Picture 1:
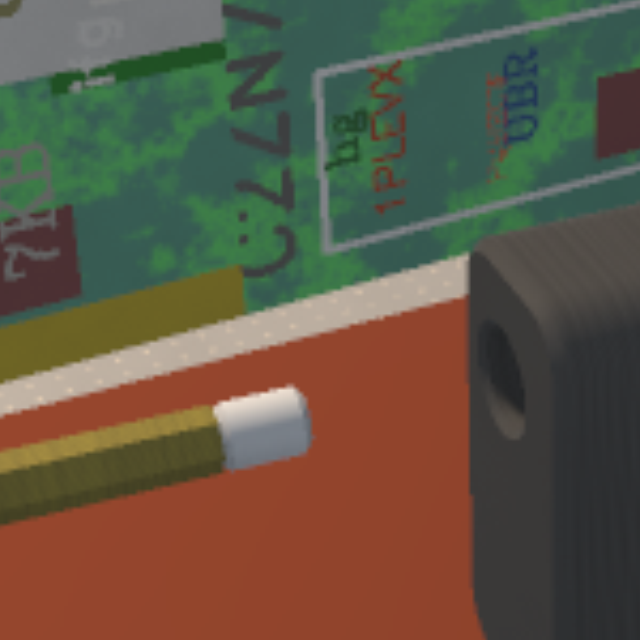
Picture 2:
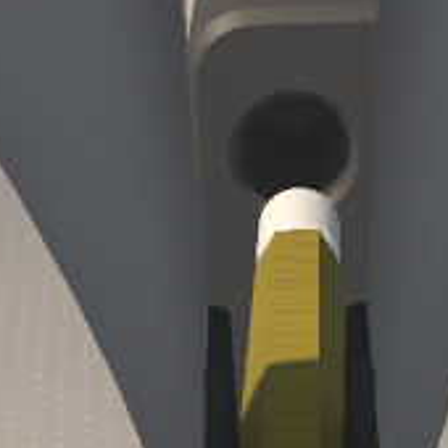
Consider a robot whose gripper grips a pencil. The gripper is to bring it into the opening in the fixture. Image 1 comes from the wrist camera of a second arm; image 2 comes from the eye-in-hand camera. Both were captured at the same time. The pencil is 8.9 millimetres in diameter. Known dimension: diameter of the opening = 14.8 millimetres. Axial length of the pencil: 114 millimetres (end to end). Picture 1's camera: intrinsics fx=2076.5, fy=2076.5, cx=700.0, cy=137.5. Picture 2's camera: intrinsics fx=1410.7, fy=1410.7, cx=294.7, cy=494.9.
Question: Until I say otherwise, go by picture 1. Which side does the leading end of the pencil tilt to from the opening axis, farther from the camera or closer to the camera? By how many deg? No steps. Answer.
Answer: Closer, 2°

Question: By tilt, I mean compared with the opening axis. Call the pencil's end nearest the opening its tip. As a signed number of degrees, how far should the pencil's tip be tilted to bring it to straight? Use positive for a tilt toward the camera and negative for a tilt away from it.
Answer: -2°

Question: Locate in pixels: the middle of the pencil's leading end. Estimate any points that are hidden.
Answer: (305, 418)

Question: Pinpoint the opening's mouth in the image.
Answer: (501, 379)

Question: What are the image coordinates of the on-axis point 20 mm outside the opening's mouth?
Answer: (359, 414)

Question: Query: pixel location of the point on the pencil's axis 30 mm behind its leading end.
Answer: (67, 473)

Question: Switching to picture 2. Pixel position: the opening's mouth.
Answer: (294, 155)

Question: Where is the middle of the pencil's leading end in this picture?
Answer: (299, 223)

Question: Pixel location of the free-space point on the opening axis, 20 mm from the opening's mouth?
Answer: (297, 212)

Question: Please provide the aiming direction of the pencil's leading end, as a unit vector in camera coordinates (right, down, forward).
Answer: [0.01, -0.54, 0.84]

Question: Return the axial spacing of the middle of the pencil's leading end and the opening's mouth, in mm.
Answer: 27.3 mm

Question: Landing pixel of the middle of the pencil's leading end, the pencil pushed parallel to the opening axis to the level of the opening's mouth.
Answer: (294, 144)

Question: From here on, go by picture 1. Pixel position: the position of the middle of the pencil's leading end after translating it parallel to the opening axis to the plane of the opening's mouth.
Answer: (501, 370)
